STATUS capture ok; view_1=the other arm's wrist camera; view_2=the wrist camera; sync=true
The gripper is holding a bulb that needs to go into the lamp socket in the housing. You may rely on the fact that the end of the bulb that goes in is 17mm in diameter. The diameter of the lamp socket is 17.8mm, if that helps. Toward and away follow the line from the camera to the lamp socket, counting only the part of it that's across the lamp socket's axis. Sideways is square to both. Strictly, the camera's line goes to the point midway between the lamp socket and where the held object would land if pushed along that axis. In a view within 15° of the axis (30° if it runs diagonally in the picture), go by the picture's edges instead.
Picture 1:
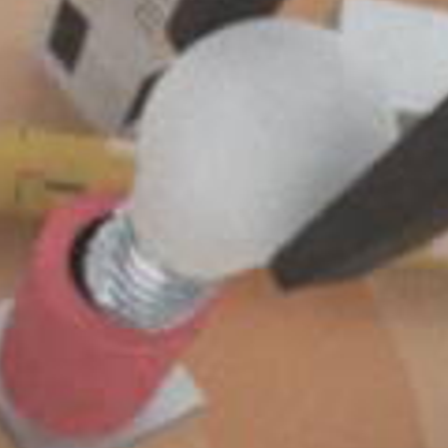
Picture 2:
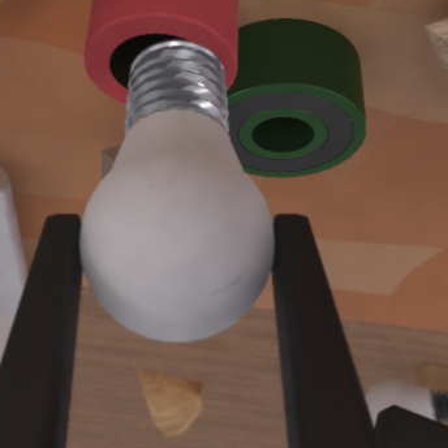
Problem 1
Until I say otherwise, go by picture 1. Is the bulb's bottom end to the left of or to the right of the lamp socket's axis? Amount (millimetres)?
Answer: 2.2 mm right
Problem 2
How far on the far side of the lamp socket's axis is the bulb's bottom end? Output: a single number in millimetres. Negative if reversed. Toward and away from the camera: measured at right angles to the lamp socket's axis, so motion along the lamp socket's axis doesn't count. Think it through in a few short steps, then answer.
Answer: Picture 1: leading end at [139, 279], lamp socket at [129, 265]
Picture 2: leading end at [177, 74], lamp socket at [160, 68]
Let g be the gap along the axis, d the offset away from picture 1's camera, and s the offset to the right in picture 1
s ≈ 2.2 mm
In picture 1 it looks -1.1 mm out along the axis: 0.53 g + 0.85 d - 0.01 s = -1.1
In picture 2 it looks 0.8 mm out along the axis: 0.77 g - 0.42 d - 0.47 s = 0.8
Solving: g = 1.3 mm, d = -2.1 mm
Answer: -2.1
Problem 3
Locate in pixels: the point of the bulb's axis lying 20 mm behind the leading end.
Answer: [204, 208]
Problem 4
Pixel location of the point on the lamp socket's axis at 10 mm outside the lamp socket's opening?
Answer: [148, 230]
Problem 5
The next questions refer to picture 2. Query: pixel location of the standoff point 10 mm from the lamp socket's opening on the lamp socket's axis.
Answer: [156, 114]
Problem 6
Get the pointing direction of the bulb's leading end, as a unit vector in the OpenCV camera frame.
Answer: [0.00, -0.75, 0.67]
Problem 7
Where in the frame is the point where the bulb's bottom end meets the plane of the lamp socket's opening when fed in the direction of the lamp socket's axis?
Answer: [177, 68]
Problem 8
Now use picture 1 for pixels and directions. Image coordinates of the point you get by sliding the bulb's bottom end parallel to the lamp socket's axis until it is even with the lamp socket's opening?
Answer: [137, 283]
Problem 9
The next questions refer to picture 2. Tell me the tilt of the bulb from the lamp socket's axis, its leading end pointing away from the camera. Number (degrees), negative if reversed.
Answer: +8
